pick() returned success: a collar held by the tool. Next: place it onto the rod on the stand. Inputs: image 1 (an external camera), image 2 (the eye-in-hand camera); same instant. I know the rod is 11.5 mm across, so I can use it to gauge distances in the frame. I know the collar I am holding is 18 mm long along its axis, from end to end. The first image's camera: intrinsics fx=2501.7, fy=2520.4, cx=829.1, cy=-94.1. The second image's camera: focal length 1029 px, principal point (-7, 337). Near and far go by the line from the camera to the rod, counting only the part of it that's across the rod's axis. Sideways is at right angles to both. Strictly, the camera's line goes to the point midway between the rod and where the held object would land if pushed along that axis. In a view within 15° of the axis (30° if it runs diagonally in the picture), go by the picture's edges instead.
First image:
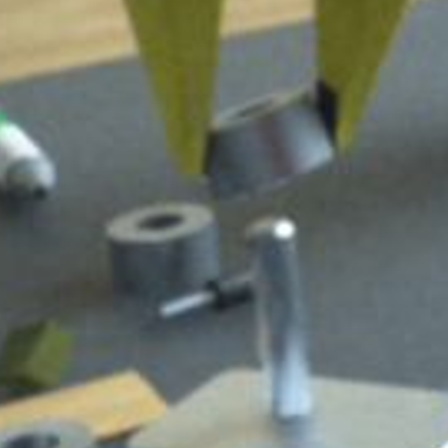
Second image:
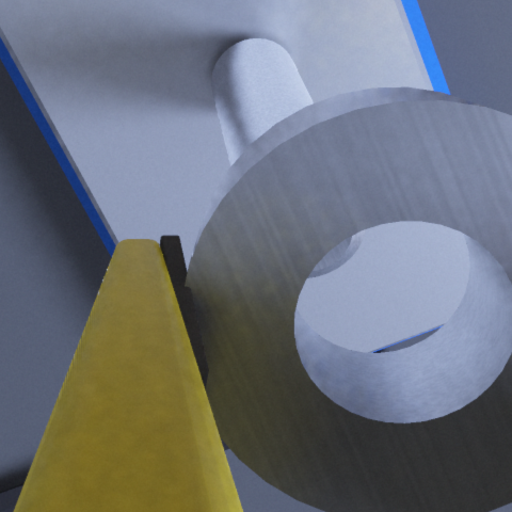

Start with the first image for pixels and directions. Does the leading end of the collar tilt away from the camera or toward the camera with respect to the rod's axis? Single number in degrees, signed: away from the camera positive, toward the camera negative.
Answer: -10
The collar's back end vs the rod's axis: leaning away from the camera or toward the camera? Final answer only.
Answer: Away
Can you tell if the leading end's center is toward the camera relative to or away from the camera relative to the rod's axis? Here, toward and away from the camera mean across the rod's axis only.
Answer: Away
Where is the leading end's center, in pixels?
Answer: (273, 176)
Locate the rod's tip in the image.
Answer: (268, 224)
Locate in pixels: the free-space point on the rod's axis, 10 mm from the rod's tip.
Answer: (264, 186)
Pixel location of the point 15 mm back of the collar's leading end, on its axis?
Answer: (252, 121)
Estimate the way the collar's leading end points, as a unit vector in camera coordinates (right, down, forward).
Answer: [0.33, 0.94, 0.12]
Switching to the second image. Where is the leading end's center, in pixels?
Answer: (376, 271)
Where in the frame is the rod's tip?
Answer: (309, 235)
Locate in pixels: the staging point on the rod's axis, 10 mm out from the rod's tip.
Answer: (327, 284)
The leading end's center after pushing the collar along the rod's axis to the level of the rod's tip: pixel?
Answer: (352, 217)
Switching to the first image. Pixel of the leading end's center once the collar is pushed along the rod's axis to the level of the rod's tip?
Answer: (278, 218)
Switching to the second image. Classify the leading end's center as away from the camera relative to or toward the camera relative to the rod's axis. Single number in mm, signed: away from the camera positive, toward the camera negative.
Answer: -0.1
